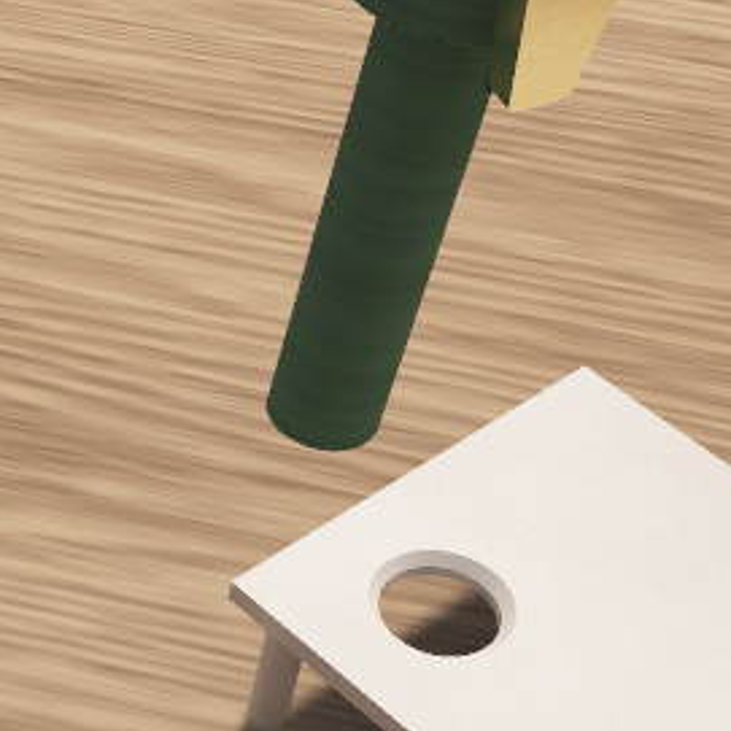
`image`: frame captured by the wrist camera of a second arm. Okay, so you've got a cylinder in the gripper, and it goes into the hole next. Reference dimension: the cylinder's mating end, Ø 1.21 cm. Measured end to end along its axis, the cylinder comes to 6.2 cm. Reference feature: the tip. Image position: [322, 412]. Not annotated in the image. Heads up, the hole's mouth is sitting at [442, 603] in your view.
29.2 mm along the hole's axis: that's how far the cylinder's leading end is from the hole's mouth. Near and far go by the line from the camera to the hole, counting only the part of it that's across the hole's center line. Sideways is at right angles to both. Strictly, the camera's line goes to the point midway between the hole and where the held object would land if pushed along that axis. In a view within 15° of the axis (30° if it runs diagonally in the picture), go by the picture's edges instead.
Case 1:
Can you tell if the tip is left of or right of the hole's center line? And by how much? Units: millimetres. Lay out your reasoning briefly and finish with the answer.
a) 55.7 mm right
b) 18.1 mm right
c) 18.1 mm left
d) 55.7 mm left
Tip at [322, 412], hole at [442, 603]
Gap along the axis ≈ 29.2 mm
Pushed straight in, it lands at [278, 593]
Its miss has a component of 160.2 px left
Scale that way ≈ 8.85 px/mm
Offset = 160.2 / 8.85 = 18.1 mm
Final answer: c
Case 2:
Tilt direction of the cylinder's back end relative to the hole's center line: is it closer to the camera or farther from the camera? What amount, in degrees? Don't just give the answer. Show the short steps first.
If it were straight, the cylinder would be seen about 48° from end-on
It's seen about 50° from end-on
Its back end leans 50 - 48 = 2° farther from the camera, so its tip points closer to the camera
Final answer: Farther, 2 degrees
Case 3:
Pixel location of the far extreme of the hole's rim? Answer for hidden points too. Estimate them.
[452, 561]
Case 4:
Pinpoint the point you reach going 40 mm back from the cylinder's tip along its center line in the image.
[419, 99]
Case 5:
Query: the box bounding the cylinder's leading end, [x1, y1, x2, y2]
[266, 374, 379, 451]
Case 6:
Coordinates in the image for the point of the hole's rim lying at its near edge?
[431, 646]
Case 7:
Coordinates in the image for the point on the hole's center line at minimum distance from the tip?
[501, 421]
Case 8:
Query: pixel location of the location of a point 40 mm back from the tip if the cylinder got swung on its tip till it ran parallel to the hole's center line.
[397, 104]
